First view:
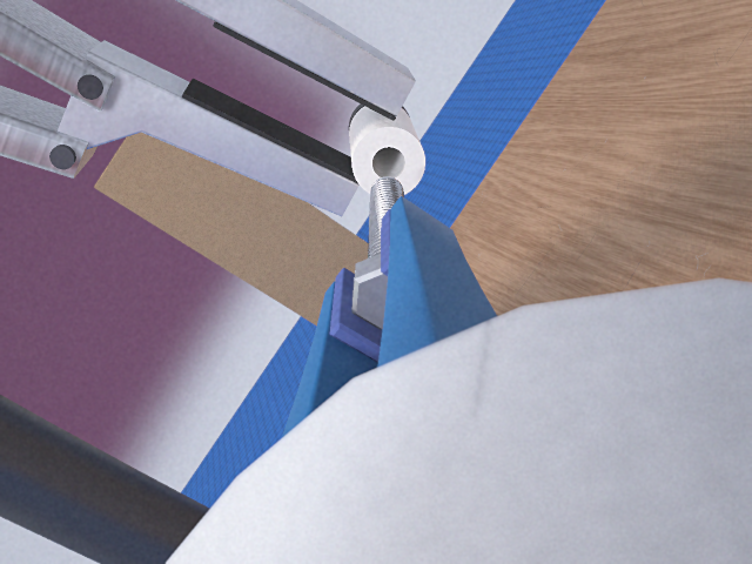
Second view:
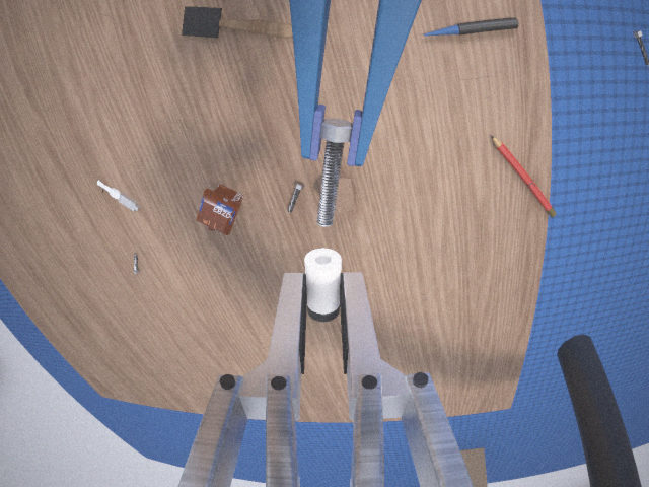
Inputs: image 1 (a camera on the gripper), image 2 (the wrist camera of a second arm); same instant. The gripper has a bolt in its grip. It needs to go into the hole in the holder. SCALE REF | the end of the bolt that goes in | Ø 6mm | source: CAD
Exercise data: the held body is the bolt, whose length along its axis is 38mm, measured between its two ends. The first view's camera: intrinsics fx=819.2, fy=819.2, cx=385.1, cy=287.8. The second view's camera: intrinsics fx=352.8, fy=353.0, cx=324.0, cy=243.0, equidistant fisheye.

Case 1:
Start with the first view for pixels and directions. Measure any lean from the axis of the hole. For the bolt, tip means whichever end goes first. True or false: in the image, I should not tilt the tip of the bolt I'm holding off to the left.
False

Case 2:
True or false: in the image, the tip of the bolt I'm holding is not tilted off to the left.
True

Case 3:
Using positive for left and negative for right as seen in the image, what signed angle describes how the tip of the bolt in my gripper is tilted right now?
-5°

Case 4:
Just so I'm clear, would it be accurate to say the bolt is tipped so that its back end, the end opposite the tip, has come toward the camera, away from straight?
No

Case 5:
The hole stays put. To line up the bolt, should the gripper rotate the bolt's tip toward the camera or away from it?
Rotate the tip 4° away from the camera.

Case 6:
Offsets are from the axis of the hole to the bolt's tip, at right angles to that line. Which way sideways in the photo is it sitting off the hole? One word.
left

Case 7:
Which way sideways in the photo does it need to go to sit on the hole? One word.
right
